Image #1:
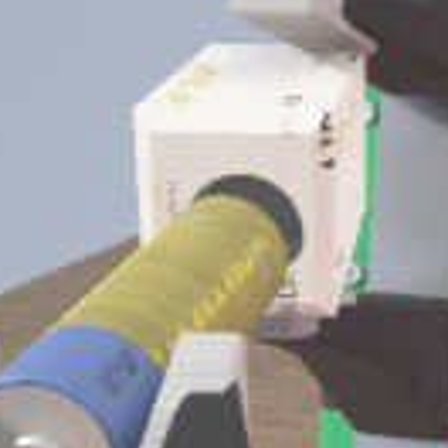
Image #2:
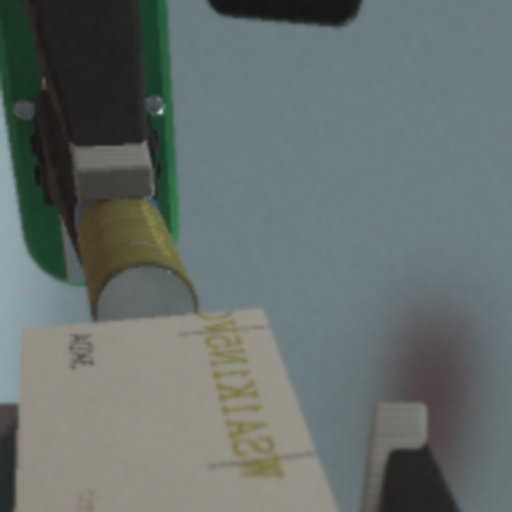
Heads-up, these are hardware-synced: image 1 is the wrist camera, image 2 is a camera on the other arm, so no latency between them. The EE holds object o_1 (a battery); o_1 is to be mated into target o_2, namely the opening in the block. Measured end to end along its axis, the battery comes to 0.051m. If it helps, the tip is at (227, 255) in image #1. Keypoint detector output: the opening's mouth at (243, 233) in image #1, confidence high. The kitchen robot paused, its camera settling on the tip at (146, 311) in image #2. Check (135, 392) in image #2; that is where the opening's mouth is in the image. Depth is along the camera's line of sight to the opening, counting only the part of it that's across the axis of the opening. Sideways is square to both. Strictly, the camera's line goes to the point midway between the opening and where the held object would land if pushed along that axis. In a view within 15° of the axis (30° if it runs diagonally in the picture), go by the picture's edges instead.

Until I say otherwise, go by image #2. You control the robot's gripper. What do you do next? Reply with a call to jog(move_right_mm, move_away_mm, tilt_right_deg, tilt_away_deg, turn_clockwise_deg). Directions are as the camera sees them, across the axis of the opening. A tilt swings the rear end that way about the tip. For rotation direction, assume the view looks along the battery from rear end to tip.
jog(-2.9, 1.1, 2, -8, 0)
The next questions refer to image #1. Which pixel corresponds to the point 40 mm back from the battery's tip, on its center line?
(88, 407)
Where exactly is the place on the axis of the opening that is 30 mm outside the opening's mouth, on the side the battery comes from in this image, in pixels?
(198, 313)
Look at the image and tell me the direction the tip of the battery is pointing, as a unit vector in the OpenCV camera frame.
[0.21, -0.36, 0.91]
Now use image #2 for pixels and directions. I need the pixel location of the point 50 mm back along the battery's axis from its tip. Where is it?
(116, 217)
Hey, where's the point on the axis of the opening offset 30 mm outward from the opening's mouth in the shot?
(120, 284)
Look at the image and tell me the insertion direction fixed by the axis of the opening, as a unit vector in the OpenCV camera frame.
[0.29, 0.51, -0.81]
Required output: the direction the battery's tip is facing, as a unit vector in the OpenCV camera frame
[0.33, 0.38, -0.86]
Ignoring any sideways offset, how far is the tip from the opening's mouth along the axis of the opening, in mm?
18.5 mm
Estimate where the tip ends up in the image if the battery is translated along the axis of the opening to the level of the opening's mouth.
(158, 381)
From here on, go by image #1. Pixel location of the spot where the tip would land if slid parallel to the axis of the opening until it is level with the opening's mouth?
(252, 212)
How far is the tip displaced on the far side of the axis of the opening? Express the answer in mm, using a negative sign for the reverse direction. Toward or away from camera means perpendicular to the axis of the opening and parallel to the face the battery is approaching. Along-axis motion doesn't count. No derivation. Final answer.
-3.1
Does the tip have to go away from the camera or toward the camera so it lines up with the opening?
Away
